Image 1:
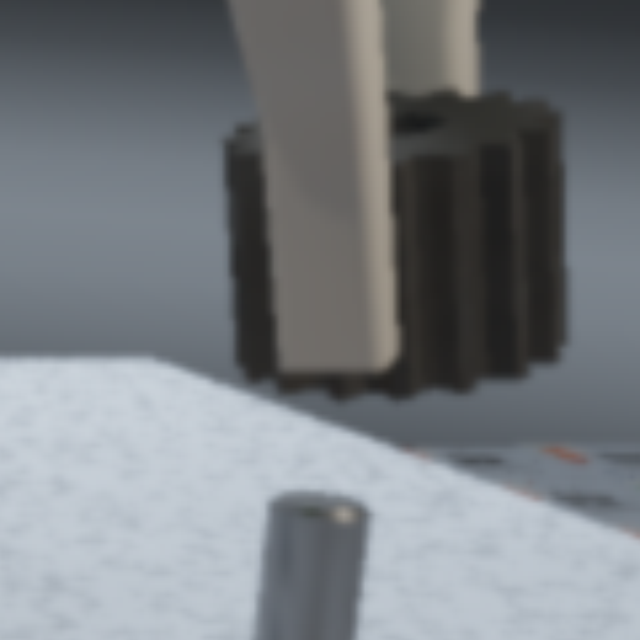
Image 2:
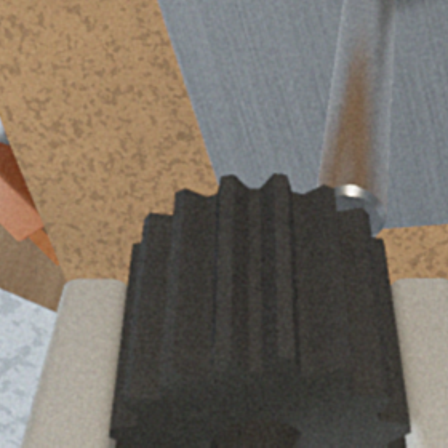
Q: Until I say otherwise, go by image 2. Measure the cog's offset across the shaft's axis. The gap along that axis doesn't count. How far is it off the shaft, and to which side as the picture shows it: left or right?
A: 11.0 mm to the left
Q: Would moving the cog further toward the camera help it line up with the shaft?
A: No
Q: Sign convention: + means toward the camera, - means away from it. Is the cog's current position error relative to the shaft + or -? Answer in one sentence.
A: The error is +.
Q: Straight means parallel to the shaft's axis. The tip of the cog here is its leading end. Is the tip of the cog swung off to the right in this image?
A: No.
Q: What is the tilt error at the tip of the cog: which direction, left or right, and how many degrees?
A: Left, 9.8°
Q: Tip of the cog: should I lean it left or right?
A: Right.
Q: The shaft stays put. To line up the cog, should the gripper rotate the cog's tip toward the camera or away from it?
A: Rotate the tip 6.8° away from the camera.
